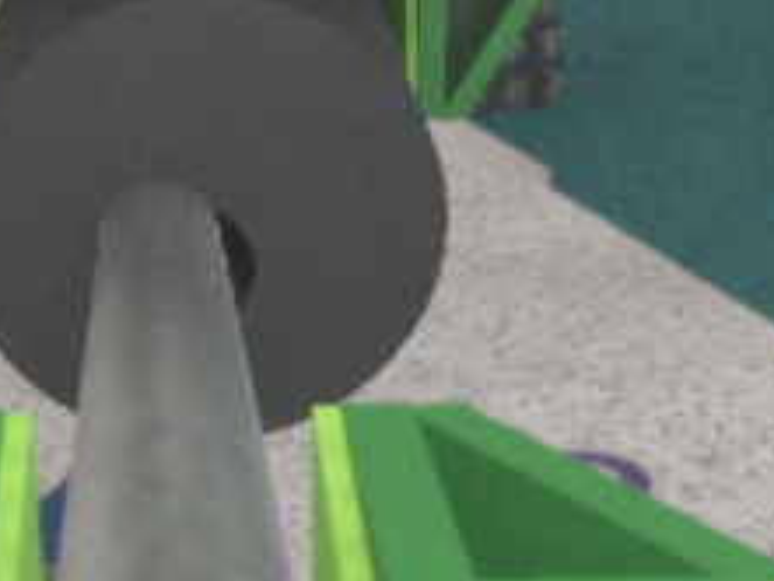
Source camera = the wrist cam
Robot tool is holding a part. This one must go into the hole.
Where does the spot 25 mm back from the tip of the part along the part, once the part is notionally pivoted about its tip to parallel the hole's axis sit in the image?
(163, 437)
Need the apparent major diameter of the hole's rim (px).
144
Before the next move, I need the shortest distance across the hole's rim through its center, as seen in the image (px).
129
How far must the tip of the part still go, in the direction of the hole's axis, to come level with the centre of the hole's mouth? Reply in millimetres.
1.2 mm
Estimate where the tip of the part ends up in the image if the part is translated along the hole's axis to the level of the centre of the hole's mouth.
(159, 232)
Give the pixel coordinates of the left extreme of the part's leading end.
(99, 241)
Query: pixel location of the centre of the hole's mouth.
(183, 269)
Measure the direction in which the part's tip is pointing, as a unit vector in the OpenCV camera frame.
[0.03, -0.05, 1.00]
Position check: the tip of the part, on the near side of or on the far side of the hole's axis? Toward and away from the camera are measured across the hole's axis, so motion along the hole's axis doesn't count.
near side
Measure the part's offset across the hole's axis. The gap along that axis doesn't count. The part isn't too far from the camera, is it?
No, it isn't.
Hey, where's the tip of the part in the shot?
(159, 240)
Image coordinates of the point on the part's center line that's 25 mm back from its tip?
(163, 330)
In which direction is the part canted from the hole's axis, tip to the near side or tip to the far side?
far side
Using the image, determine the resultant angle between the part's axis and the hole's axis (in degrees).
15
